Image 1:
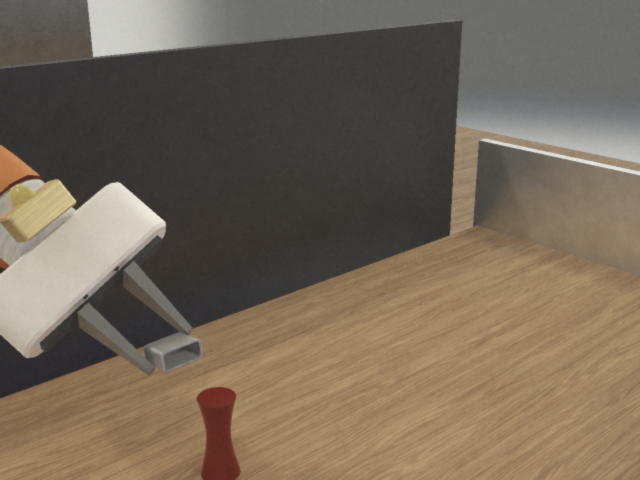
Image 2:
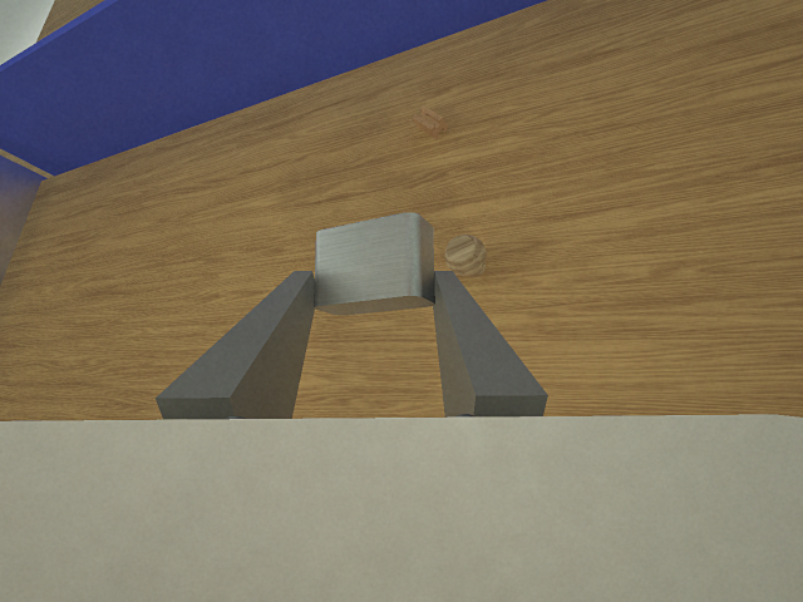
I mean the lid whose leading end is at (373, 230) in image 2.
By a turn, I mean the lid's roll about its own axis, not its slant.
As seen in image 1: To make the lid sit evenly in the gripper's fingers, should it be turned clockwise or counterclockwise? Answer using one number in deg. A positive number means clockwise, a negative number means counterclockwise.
-26
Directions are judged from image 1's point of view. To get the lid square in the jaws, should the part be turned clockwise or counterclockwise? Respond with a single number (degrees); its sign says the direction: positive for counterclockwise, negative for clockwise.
26
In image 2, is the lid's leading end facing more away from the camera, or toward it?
Away
